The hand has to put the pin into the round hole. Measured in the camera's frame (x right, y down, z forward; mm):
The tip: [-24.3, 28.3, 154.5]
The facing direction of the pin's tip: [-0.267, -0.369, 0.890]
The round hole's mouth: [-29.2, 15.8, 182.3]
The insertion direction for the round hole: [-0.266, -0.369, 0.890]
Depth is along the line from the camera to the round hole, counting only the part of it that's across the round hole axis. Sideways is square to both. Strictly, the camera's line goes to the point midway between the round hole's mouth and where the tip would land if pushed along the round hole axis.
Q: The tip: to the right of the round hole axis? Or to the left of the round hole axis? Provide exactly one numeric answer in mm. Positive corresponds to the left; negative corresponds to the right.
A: 3.5

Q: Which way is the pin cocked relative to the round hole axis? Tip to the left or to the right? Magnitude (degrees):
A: 0 deg

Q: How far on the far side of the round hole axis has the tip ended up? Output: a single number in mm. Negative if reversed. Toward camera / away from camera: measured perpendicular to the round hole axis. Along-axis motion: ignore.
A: 0.4

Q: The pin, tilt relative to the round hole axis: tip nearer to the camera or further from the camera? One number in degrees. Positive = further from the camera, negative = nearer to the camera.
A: 0
